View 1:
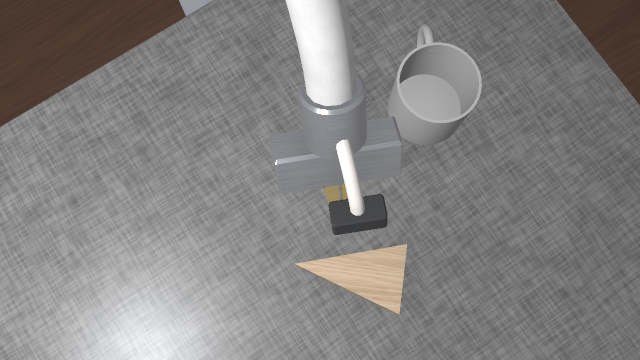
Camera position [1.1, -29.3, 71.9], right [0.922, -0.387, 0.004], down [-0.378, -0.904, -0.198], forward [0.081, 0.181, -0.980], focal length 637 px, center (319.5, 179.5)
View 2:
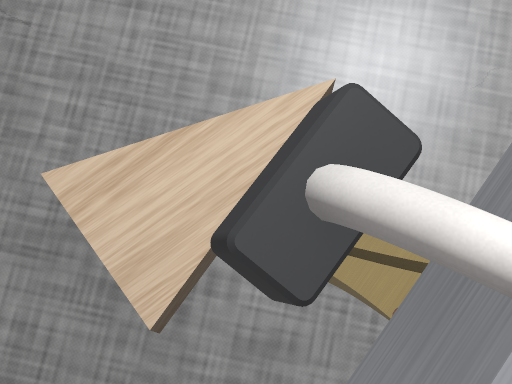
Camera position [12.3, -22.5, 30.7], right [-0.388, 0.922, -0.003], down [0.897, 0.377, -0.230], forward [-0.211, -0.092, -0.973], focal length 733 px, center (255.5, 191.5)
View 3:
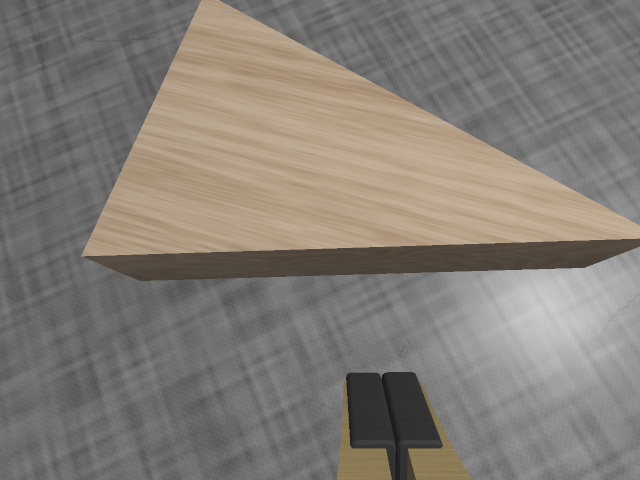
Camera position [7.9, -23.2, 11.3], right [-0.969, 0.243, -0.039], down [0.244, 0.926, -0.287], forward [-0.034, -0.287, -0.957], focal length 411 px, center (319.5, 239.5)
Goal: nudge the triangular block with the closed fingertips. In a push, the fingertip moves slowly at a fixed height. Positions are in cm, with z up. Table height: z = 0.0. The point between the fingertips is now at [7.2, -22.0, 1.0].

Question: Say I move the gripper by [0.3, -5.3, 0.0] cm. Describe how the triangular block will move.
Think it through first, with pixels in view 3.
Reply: The push goes from [380, 409] to [315, 205].
In view 3, it goes mostly up.
The center of mass is at [307, 175]. Projected to the push's height, it's at [308, 181].
The push's line passes through the center of mass.
Pushing up, through the center of mass, slides it with almost no turn.
Answer: It slides along with almost no turn.

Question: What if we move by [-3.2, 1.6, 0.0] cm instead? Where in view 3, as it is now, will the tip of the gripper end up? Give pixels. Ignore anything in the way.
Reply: [538, 448]

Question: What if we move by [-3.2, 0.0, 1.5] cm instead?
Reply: [544, 376]
